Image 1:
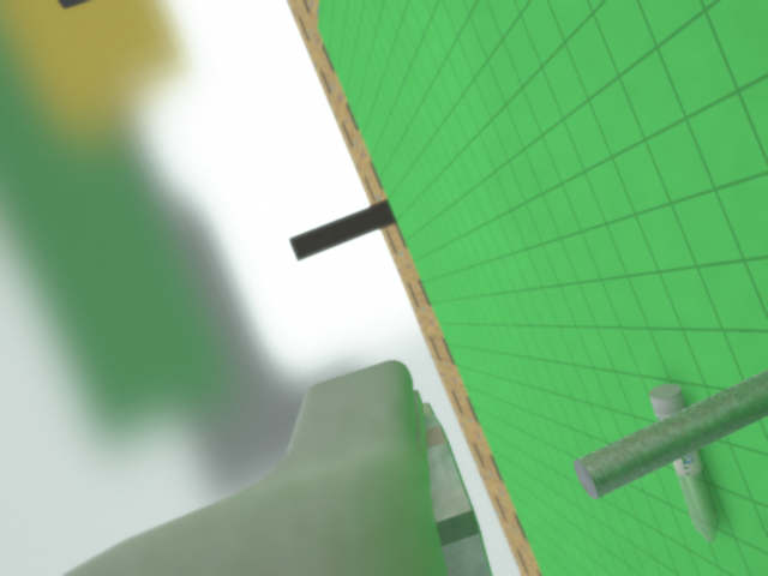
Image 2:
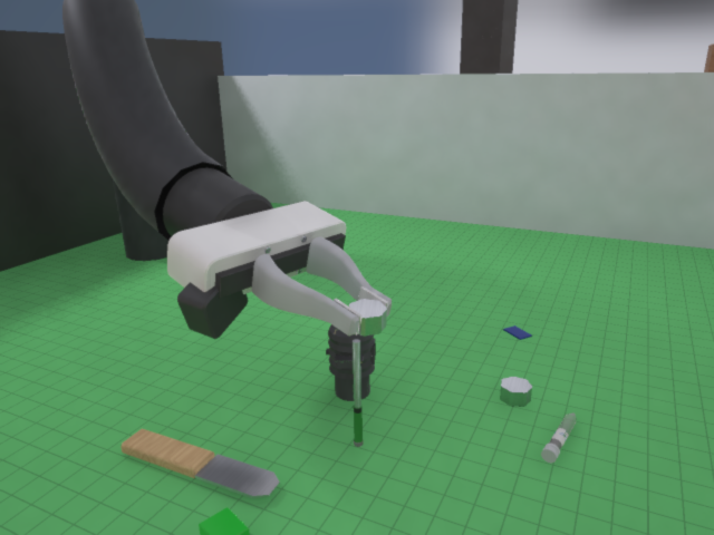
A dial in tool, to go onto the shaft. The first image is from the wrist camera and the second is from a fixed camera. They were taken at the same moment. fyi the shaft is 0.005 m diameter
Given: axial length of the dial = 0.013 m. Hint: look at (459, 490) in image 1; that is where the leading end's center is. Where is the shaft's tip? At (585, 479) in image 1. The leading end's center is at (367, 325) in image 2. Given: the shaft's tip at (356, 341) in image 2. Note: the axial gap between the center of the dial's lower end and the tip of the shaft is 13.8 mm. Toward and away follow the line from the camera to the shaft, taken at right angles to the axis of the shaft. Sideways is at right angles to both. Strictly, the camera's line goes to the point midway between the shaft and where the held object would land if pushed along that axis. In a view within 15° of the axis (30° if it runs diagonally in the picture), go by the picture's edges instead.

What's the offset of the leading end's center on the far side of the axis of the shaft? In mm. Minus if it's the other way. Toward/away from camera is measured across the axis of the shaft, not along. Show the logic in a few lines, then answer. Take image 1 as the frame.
Image 1: leading end at (459, 490), shaft at (585, 479)
Image 2: leading end at (367, 325), shaft at (356, 341)
Let g be the gap along the axis, d the offset away from image 1's camera, and s the offset downward in image 1
s ≈ -5.2 mm
In image 1 it looks 15.4 mm out along the axis: 0.96 g + 0.29 d + 0.01 s = 15.4
In image 2 it looks 7.0 mm across the axis (right is positive): 0.99 d + 0.11 s = 7.0
Solving: g = 13.8 mm, d = 7.6 mm
So: 7.6
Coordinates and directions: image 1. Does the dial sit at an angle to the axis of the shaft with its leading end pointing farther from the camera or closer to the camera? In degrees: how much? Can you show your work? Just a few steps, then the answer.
If it were straight, the dial would be seen about 83° from end-on
It's seen about 85° from end-on
Its back end leans 85 - 83 = 2° farther from the camera, so its leading end points closer to the camera
So: closer, 2 degrees
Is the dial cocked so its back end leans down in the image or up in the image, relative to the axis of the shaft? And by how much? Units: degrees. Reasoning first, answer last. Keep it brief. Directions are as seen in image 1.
Leading end at (459, 490)
10 mm back along its center line: (387, 515)
If it were straight, that would be at (390, 522)
The difference has a component of 7.7 px up in the image
At about 8.01 px/mm, that's 7.7 / 8.01 = 1.0 mm
Its back end leans asin(1.0 / 10) = 6° that way, so its leading end points down in the image
So: up, 6 degrees
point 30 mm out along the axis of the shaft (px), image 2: (355, 299)
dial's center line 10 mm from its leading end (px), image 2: (367, 312)
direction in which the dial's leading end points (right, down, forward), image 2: [-0.02, 0.90, 0.44]
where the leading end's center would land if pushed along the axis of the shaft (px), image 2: (367, 345)
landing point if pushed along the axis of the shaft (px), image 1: (550, 448)
